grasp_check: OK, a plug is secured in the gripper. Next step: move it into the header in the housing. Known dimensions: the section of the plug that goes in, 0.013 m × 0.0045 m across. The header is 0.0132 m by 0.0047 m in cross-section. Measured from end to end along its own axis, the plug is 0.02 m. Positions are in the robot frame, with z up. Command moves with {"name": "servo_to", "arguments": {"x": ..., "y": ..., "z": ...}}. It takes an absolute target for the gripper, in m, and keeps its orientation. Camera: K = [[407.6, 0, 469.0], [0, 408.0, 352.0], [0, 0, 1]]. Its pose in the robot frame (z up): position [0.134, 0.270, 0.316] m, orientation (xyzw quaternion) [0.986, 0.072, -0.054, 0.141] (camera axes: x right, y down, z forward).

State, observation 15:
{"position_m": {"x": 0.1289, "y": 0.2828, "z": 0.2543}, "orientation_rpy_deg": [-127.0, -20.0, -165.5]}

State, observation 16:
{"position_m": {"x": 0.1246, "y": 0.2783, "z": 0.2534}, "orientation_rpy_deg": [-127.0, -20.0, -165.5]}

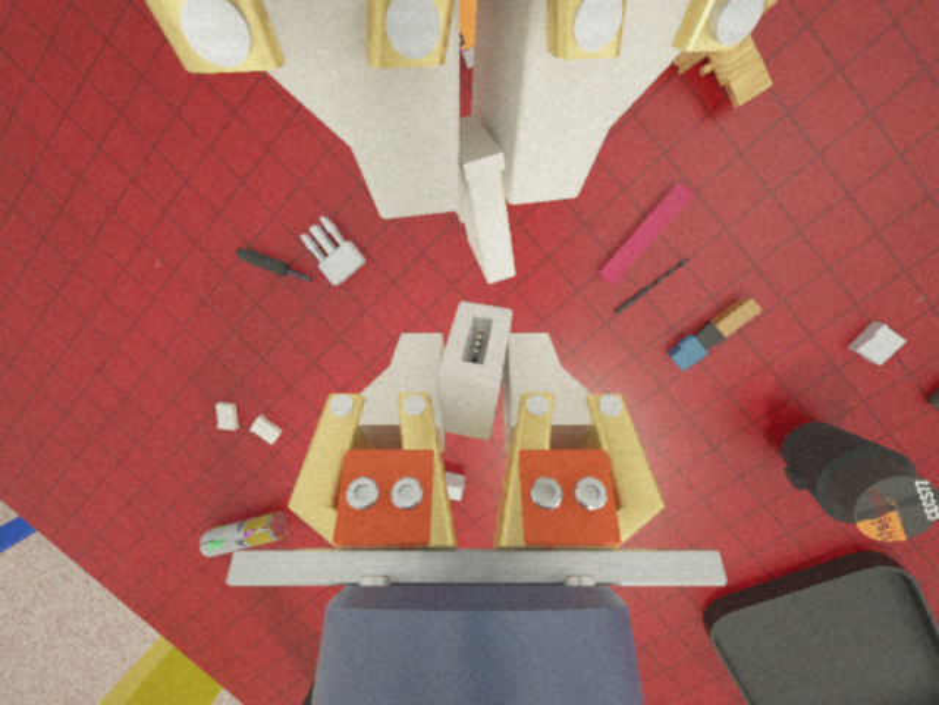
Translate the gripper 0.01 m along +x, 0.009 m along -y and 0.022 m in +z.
{"name": "servo_to", "arguments": {"x": 0.1346, "y": 0.2693, "z": 0.2754}}
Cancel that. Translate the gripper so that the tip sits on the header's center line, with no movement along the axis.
{"name": "servo_to", "arguments": {"x": 0.1234, "y": 0.2788, "z": 0.2526}}
